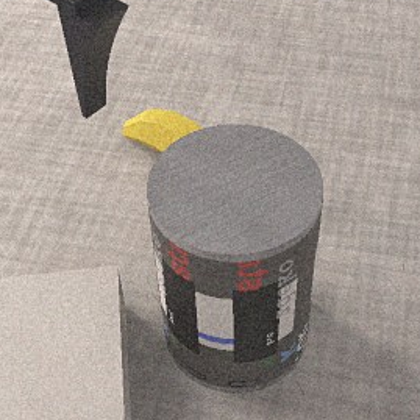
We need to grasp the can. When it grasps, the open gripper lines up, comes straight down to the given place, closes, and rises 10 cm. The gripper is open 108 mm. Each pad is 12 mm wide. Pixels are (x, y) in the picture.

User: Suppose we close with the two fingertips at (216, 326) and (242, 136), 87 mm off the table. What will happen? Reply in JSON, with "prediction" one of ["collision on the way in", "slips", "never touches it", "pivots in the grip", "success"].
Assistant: {"prediction": "success"}
